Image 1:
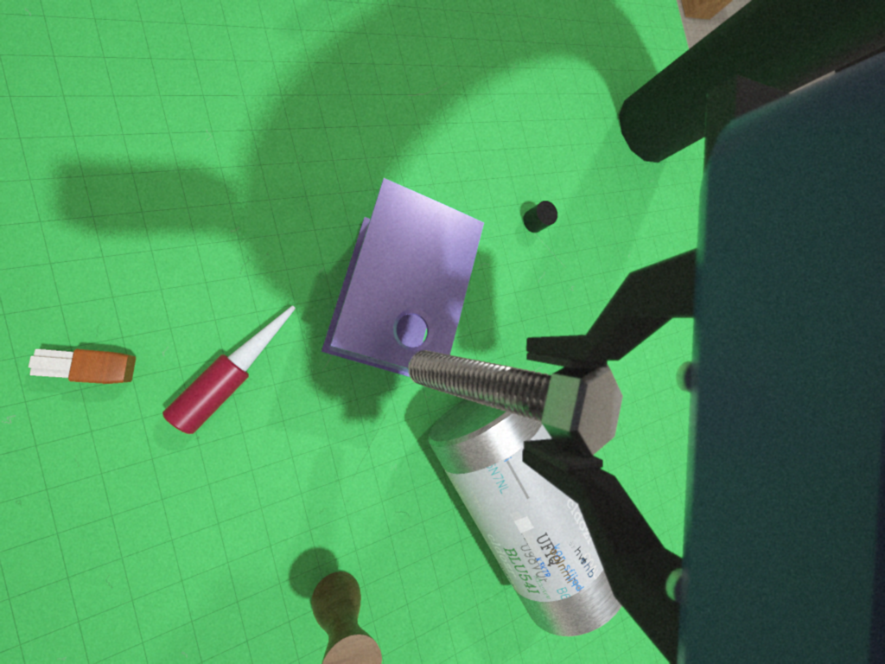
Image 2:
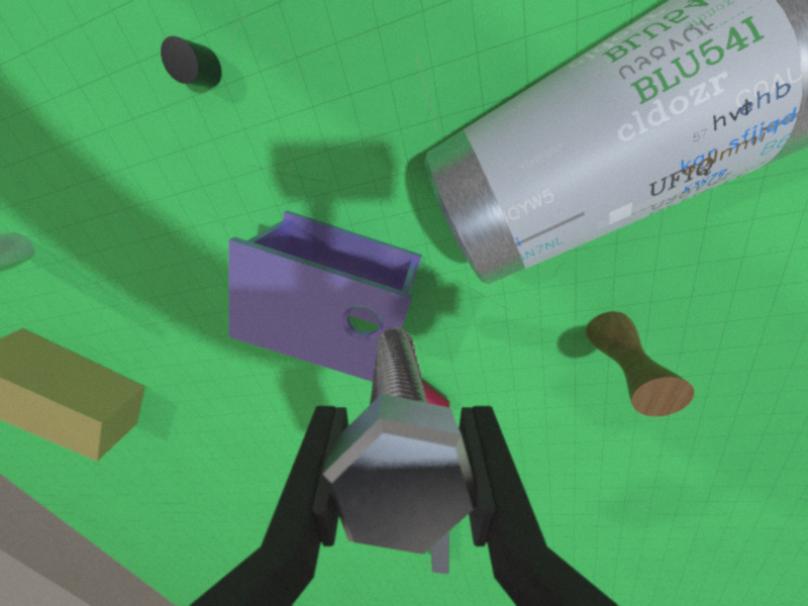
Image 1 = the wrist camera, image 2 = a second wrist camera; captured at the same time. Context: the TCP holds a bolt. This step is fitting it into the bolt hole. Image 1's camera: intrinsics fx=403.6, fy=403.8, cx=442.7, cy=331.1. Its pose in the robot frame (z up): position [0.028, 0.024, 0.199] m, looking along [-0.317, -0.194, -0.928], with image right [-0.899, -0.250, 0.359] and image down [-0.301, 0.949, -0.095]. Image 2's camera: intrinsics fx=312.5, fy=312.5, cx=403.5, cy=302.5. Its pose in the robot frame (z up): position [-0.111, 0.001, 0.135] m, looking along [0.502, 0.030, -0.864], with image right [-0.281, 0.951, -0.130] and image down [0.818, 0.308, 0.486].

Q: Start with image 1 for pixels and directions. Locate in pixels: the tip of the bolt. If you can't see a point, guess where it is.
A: (421, 367)

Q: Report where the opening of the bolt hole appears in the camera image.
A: (413, 329)

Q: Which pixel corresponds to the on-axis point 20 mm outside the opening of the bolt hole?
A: (427, 325)

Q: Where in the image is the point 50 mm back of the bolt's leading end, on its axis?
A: (506, 388)

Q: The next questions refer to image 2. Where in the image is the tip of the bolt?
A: (395, 344)

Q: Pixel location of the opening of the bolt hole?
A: (362, 323)

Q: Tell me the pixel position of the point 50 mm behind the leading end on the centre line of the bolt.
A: (398, 397)

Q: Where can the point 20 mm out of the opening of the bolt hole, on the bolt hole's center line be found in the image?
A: (351, 349)

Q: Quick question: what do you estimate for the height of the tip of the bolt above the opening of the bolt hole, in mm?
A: 13 mm

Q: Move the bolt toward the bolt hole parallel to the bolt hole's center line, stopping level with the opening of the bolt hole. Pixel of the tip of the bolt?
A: (399, 327)

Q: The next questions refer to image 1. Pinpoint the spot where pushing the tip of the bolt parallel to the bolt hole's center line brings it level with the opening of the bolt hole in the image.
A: (413, 367)

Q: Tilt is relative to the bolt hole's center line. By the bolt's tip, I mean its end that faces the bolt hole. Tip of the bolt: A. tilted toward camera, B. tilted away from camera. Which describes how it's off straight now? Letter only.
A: A

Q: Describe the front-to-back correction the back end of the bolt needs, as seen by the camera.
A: Leaning toward the camera

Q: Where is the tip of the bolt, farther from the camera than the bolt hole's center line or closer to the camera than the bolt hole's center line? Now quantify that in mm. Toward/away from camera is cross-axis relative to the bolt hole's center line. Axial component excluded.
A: closer, 4 mm

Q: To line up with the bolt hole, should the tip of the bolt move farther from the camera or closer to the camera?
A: farther

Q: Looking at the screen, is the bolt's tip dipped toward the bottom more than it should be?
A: No

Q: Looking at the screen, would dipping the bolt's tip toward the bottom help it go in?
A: Yes

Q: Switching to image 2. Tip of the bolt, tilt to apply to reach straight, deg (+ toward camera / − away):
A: 21°

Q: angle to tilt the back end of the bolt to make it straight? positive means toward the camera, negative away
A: -21°
